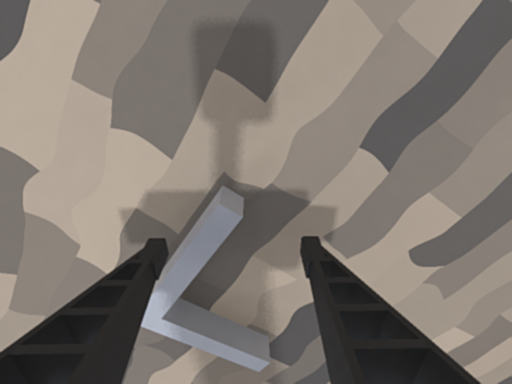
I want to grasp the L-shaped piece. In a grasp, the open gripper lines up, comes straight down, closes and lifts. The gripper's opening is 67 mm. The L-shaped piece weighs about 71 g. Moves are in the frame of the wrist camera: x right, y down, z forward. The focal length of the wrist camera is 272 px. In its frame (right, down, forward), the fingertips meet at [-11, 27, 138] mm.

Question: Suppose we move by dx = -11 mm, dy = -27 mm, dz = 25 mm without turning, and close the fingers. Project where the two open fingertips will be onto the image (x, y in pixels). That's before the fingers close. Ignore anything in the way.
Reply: [163, 193] and [275, 191]

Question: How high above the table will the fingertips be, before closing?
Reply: 10 mm

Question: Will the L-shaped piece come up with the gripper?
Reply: No.

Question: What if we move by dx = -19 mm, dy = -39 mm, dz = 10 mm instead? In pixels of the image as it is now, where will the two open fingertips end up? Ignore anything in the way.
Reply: [138, 171] and [262, 170]

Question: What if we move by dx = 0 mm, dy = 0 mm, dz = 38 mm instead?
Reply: [186, 234] and [290, 233]

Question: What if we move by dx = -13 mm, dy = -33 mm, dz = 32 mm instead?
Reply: [164, 182] and [271, 181]

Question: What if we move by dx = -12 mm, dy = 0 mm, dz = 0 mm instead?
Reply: [144, 246] and [276, 244]
